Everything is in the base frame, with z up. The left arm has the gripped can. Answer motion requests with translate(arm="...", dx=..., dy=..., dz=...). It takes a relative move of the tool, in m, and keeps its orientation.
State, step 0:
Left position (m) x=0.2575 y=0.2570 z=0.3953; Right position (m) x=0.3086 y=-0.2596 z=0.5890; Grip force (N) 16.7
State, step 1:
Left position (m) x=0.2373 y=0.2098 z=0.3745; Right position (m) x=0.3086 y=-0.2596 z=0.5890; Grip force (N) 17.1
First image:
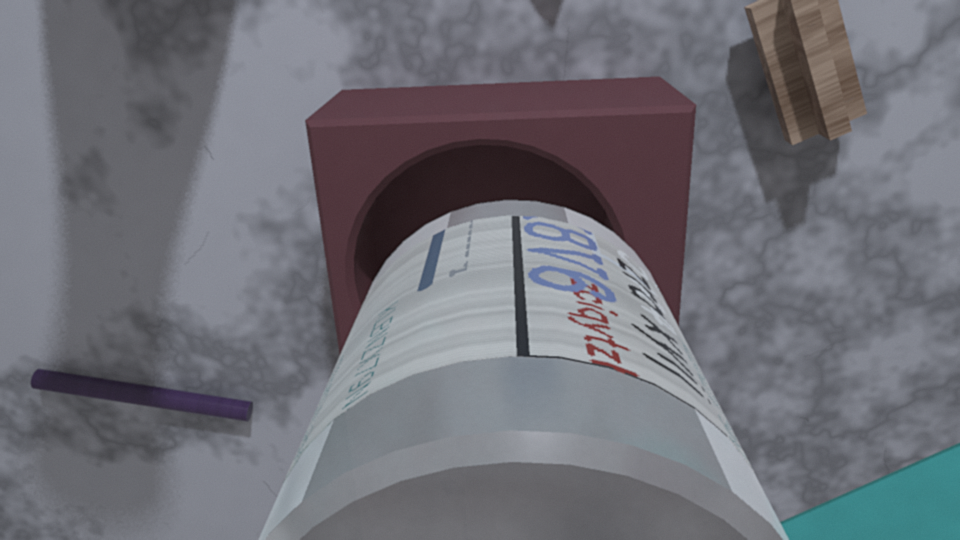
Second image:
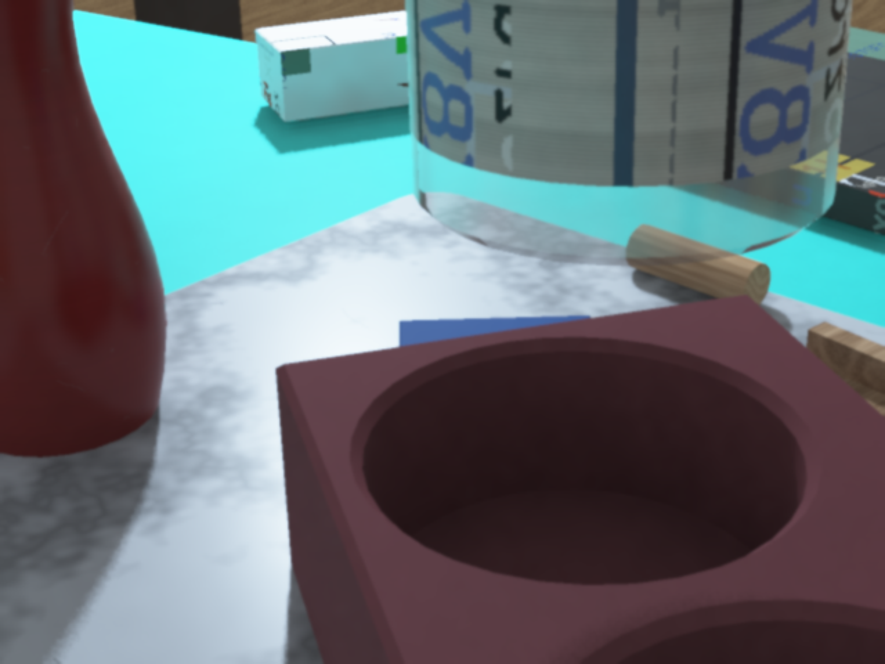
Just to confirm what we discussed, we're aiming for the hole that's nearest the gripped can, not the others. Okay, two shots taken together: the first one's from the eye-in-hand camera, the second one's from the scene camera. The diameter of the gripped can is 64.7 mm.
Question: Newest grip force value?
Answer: 17.1 N
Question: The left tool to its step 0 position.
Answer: translate(arm="left", dx=0.0202, dy=0.0472, dz=0.0208)
